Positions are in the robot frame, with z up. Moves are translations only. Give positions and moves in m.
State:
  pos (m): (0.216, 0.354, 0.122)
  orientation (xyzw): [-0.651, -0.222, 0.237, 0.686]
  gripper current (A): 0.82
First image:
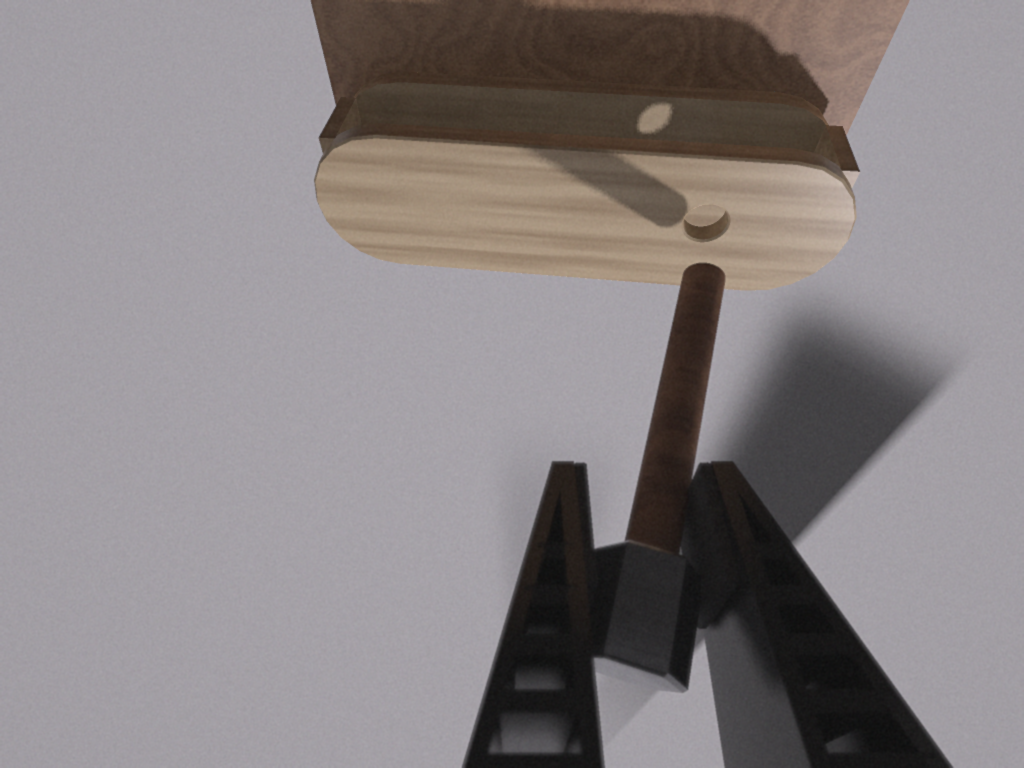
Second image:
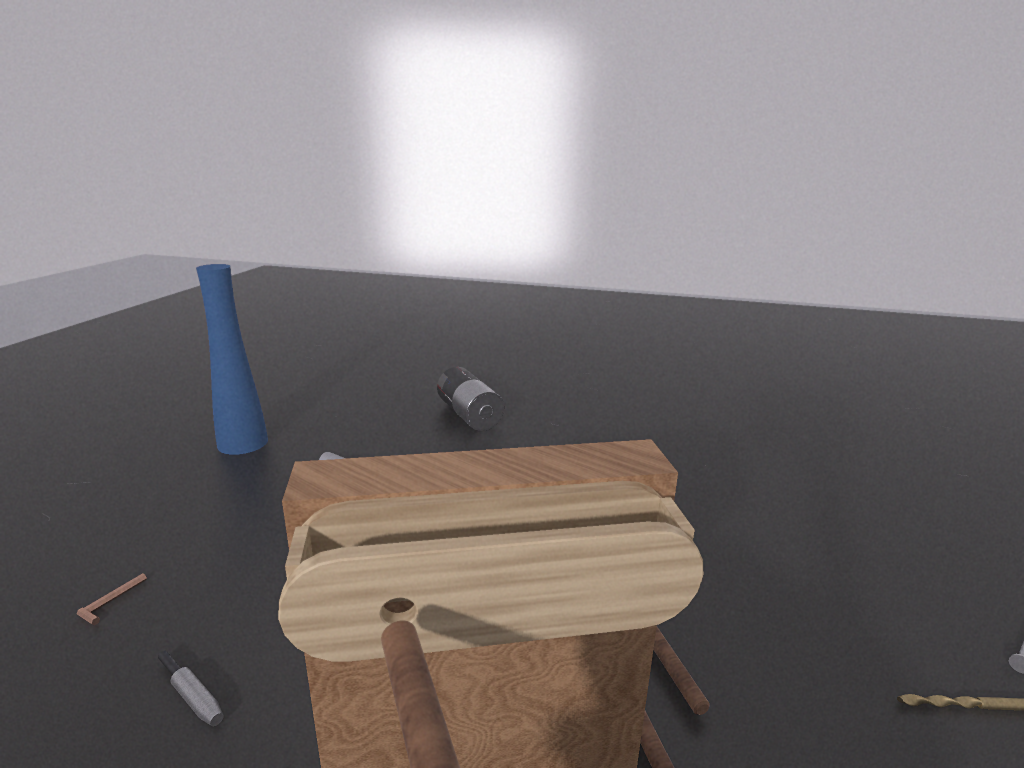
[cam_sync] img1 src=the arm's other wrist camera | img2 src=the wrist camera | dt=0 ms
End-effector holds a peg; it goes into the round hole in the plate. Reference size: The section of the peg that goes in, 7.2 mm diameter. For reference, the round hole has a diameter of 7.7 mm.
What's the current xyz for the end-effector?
(0.216, 0.354, 0.122)
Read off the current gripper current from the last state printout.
0.82 A
